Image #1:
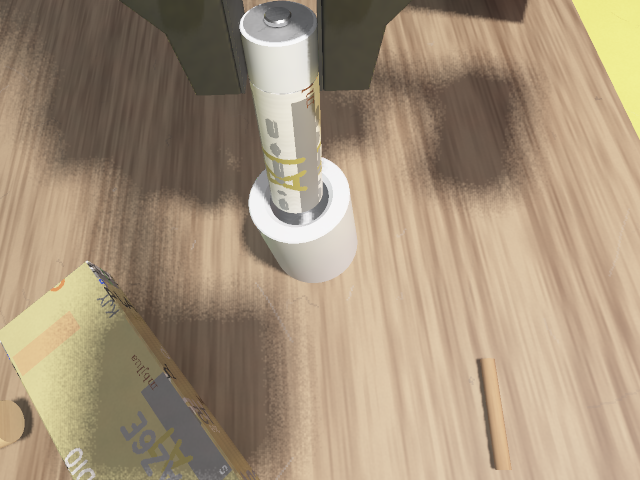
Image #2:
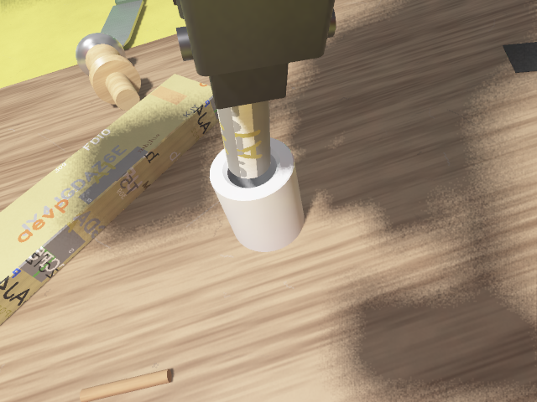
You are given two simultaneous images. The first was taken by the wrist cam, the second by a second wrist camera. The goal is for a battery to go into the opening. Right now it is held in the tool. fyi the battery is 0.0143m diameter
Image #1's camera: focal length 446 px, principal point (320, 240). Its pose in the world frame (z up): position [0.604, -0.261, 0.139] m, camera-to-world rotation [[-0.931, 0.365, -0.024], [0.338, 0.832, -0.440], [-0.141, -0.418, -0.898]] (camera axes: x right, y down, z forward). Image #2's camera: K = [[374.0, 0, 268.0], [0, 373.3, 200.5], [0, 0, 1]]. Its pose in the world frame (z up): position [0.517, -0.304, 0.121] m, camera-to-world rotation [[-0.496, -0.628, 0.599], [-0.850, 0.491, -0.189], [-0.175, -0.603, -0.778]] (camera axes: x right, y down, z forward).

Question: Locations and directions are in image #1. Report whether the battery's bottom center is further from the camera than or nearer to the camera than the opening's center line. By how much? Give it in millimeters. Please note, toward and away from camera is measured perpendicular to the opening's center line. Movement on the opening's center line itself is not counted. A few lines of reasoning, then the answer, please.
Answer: Image #1: bottom at (296, 193), opening at (298, 195)
Image #2: bottom at (249, 161), opening at (251, 165)
Let g be the gap along the axis, d the offset away from image #1's camera, and s the offset to the right in image #1
s ≈ -0.1 mm
In image #1 it looks 0.8 mm out along the axis: 0.54 g + 0.84 d = 0.8
In image #2 it looks -0.2 mm across the axis (right is positive): 0.97 d + 0.25 s = -0.2
Solving: g = 1.8 mm, d = -0.2 mm
Answer: 0.2 mm nearer

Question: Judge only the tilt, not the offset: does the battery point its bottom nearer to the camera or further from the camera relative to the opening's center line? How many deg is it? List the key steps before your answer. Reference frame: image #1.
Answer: If it were straight, the battery would be seen about 33° from end-on
It's seen about 39° from end-on
Its tail end leans 39 - 33 = 6° further from the camera, so its bottom points nearer to the camera
Answer: 6° nearer

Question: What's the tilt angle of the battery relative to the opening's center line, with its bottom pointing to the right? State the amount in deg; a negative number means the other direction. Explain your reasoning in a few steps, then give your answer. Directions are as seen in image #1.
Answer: Bottom at (296, 193)
50 mm back along its center line: (278, 20)
If it were straight, that would be at (243, 47)
The difference has a component of 42.7 px to the right
At about 5.6 px/mm, that's 42.7 / 5.6 = 7.6 mm
Its tail end leans asin(7.6 / 50) = 9° that way, so its bottom points to the left
Answer: -9
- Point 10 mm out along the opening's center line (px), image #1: (291, 176)
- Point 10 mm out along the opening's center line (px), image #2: (244, 144)
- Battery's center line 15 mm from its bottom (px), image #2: (245, 130)
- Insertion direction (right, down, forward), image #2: [0.18, 0.60, 0.78]
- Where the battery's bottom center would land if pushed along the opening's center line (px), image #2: (250, 165)
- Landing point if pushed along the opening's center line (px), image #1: (298, 196)

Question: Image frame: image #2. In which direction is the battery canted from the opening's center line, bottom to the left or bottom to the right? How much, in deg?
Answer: 7° left

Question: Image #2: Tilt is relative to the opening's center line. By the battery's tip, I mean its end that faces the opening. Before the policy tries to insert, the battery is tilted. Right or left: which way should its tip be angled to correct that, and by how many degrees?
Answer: Right, 7 degrees
